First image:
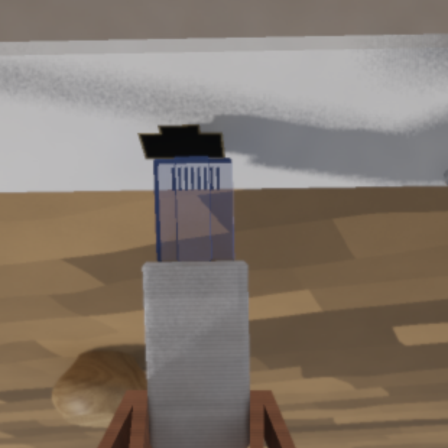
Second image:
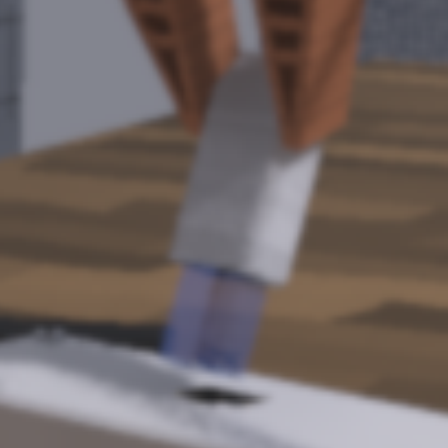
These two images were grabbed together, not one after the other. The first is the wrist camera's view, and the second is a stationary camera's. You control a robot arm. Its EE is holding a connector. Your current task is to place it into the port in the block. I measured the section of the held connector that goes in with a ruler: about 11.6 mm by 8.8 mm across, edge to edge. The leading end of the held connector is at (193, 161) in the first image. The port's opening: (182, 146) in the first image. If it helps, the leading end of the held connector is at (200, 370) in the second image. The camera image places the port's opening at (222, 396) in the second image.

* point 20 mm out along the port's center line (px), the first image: (181, 267)
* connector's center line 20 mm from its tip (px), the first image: (197, 294)
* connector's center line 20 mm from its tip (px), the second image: (234, 241)
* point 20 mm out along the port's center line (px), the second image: (225, 265)
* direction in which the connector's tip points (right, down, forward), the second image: [-0.26, 0.96, -0.12]
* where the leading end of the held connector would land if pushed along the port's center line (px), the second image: (200, 396)
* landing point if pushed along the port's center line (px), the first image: (194, 136)

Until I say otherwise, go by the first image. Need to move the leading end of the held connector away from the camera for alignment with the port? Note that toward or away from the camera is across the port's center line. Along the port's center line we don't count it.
yes

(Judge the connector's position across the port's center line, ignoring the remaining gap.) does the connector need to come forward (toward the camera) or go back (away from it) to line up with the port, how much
back, 3 mm

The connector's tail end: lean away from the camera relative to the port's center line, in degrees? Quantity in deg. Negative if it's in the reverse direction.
21

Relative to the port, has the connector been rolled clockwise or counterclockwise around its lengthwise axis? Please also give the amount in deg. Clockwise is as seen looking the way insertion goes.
1° clockwise

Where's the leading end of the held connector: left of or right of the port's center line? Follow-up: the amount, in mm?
2 mm right

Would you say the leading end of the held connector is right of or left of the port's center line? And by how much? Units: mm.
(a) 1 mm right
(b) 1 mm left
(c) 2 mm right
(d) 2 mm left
c

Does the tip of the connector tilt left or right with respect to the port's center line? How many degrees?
2° left

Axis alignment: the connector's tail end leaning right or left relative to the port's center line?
right

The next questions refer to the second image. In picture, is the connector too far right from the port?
No

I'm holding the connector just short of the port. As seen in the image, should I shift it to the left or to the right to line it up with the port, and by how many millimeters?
To the right, 3 mm
